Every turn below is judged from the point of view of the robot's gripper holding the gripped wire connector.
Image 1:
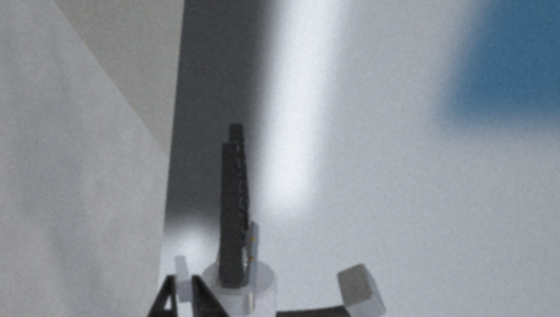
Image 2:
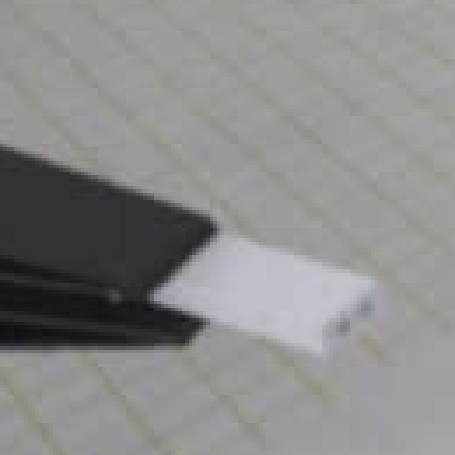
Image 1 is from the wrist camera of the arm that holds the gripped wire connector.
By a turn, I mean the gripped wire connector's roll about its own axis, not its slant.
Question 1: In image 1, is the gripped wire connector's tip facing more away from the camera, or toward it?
away
